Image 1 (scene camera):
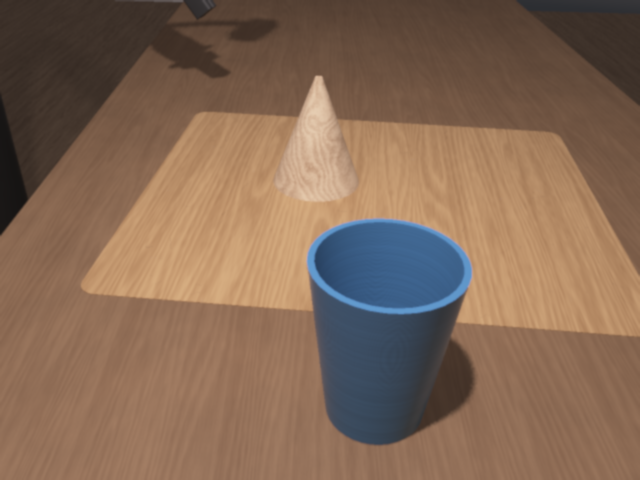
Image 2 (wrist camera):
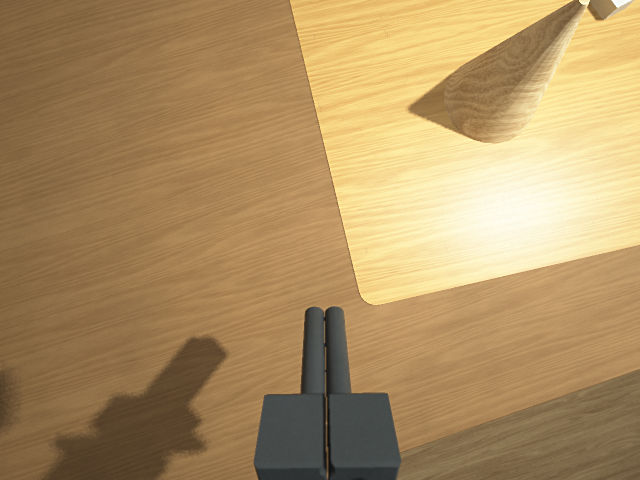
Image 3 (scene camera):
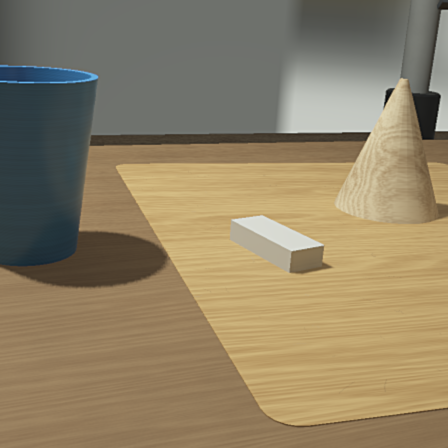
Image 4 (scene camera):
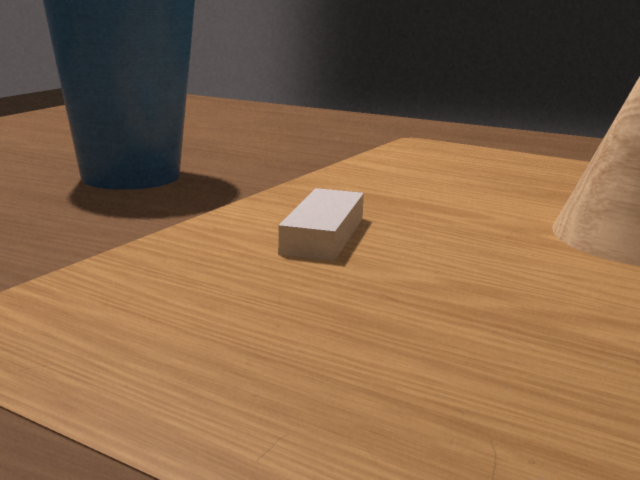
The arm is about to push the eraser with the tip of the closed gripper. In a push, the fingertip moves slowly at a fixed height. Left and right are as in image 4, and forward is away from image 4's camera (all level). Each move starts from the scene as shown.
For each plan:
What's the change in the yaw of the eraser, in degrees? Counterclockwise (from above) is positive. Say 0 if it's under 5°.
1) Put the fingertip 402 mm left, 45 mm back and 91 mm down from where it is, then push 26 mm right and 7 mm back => 34
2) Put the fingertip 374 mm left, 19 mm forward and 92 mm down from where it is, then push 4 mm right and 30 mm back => 0
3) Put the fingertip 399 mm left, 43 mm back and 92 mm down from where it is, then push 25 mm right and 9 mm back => 39
